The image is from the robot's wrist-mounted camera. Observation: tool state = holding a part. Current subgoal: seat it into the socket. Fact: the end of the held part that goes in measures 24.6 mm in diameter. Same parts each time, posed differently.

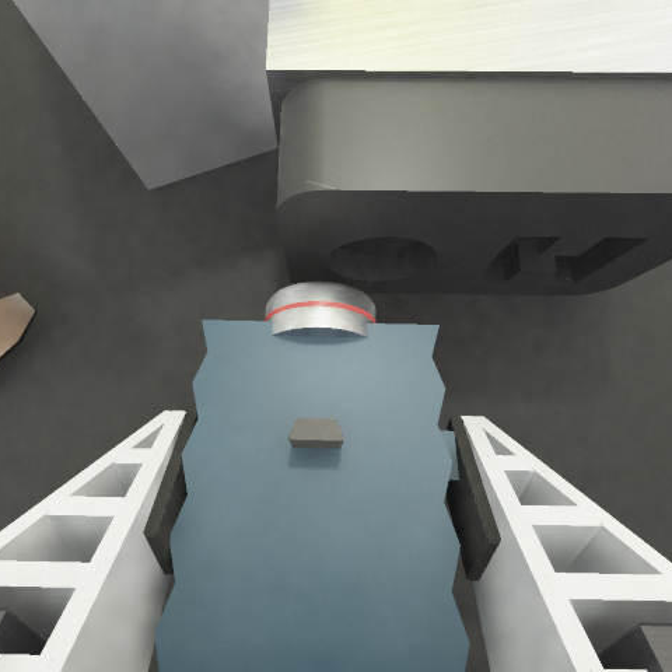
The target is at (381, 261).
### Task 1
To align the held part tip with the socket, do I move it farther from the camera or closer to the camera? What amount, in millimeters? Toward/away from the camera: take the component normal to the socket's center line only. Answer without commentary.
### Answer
0 mm
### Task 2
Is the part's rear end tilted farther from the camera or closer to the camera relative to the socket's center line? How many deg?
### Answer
Closer, 10 degrees

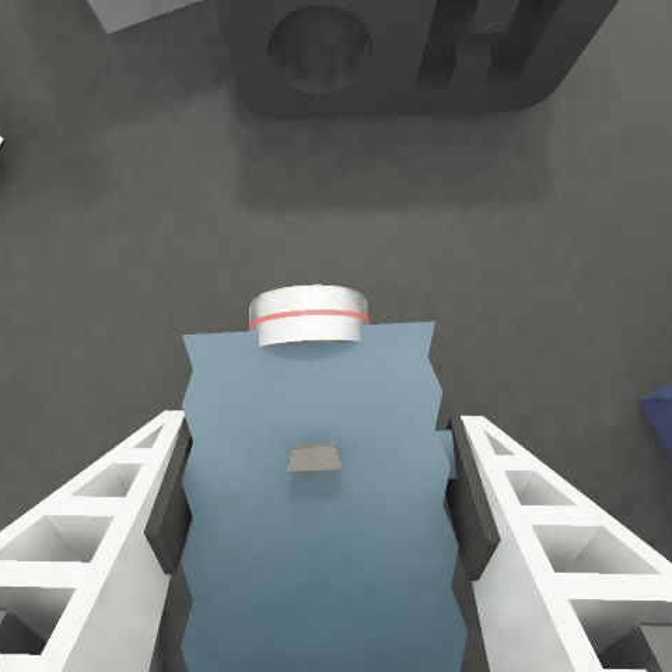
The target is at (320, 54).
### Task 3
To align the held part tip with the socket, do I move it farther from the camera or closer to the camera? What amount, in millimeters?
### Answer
Farther, 1 mm
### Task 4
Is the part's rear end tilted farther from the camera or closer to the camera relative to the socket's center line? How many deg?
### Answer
0 degrees

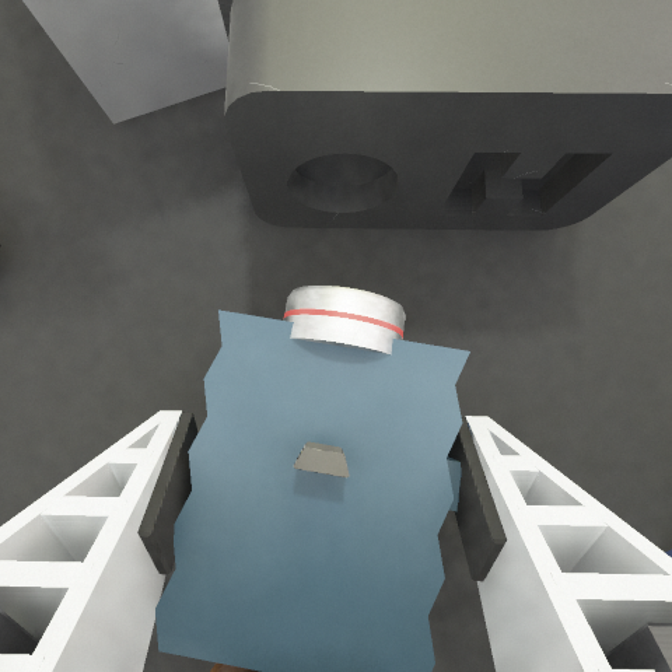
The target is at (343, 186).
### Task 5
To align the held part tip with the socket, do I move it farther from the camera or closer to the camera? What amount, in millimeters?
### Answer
Farther, 2 mm
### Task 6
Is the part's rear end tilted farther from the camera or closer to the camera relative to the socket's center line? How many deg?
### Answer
0 degrees

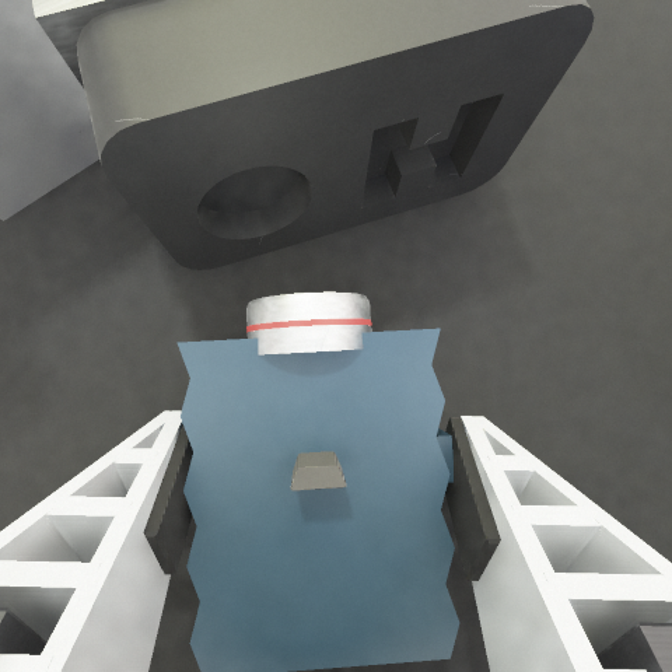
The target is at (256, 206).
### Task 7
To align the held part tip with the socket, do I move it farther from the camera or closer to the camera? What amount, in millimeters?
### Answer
Closer, 1 mm
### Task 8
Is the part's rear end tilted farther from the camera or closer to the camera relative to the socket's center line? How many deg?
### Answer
Farther, 12 degrees

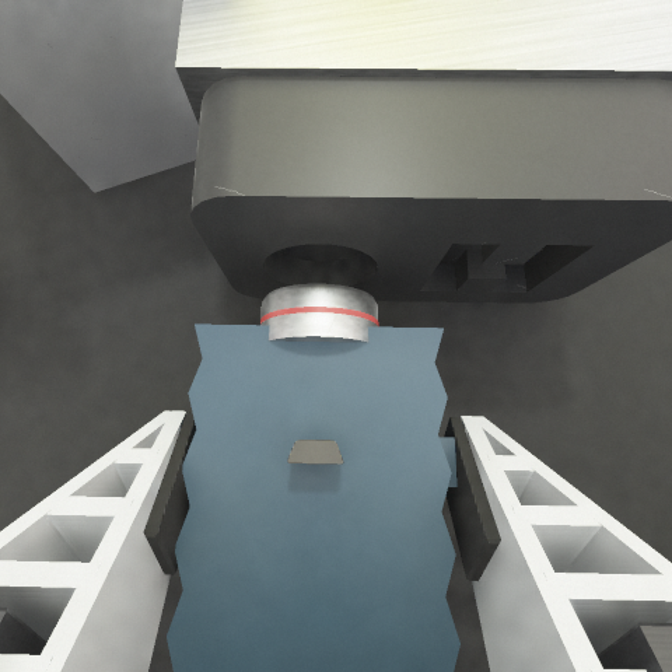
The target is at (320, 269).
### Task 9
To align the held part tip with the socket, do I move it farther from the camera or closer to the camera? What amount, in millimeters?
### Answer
0 mm
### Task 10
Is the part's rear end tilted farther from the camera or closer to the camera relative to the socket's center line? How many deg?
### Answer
0 degrees

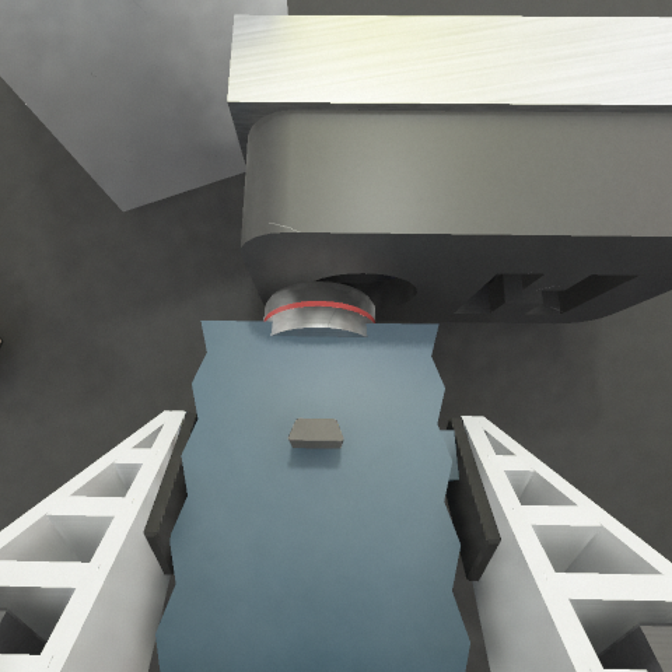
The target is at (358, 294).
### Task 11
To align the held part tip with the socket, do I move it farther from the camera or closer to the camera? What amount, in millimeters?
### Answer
Closer, 3 mm
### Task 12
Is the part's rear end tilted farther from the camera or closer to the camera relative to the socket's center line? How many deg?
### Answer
Closer, 10 degrees

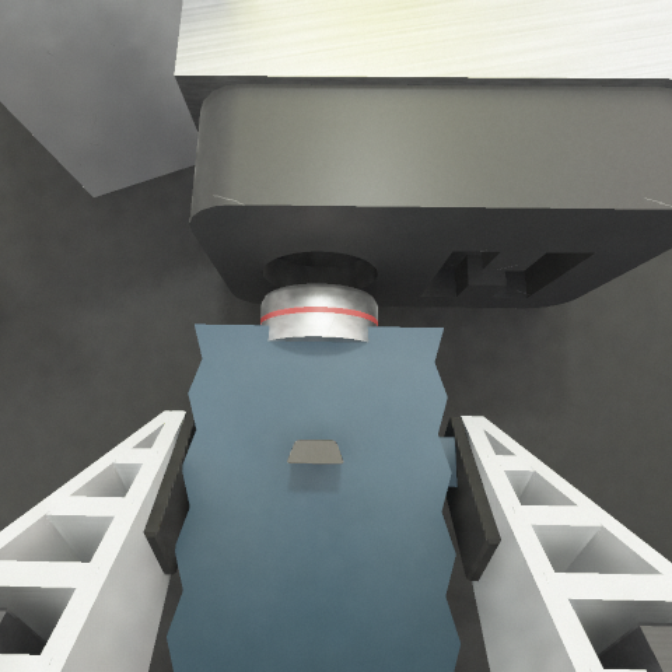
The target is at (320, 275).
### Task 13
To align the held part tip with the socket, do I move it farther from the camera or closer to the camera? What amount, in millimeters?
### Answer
0 mm
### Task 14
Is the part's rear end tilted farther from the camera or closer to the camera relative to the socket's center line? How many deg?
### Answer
0 degrees

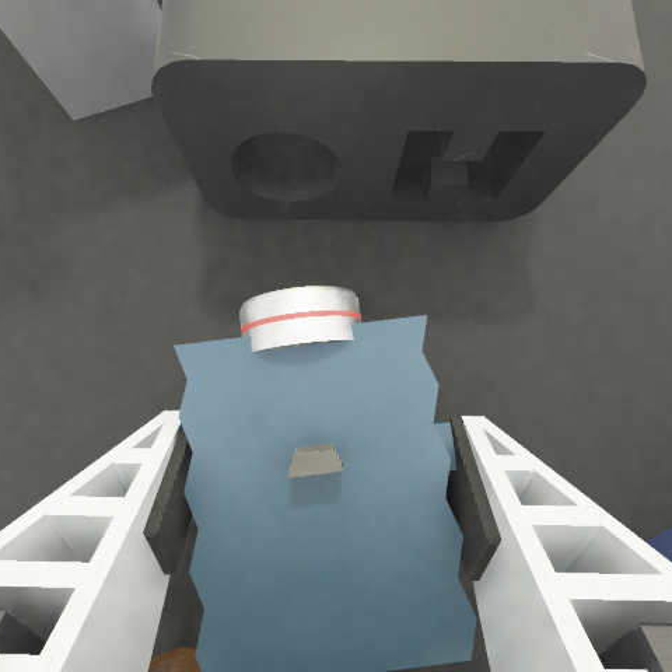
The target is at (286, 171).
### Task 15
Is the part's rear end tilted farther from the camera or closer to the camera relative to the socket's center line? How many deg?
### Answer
Farther, 4 degrees
